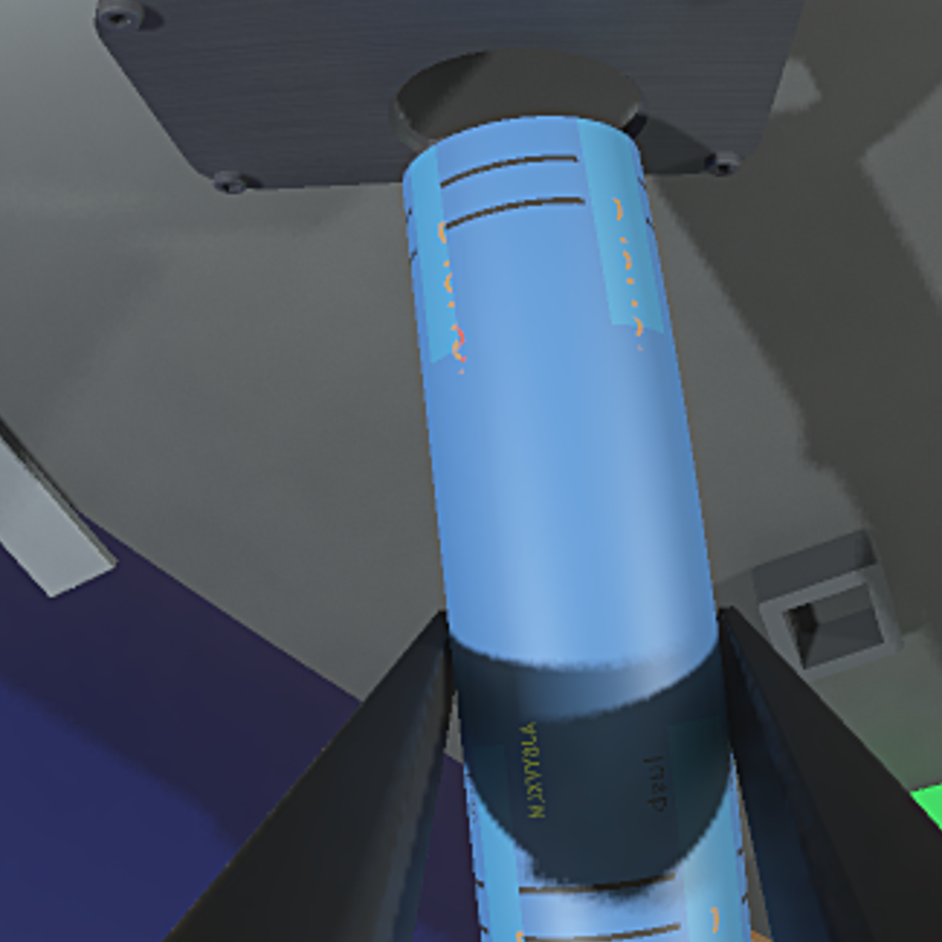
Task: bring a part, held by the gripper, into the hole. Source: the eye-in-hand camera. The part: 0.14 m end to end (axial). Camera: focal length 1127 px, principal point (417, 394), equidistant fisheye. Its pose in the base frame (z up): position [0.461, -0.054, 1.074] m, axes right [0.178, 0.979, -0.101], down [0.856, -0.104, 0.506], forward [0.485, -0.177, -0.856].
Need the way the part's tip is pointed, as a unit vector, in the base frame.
[-0.71, -0.05, -0.70]

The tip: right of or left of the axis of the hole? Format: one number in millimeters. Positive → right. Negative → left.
0.2

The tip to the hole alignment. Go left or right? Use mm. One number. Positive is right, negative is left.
-0.2

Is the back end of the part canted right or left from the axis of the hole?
right

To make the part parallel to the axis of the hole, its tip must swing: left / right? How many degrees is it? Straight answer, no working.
right, 6.6°

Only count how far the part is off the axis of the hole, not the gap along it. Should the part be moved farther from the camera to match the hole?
No

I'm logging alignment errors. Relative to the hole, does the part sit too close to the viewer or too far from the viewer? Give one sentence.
It sits too far from the viewer.
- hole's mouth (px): (518, 117)
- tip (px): (521, 175)
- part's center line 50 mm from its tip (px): (567, 507)
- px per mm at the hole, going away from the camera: 3.2
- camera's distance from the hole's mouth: 17.1 cm
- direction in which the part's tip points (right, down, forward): [-0.10, -0.96, 0.27]
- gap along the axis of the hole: 8.8 mm
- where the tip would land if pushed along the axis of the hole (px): (520, 124)
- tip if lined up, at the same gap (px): (519, 169)
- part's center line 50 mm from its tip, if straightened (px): (525, 510)
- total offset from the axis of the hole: 2.3 mm
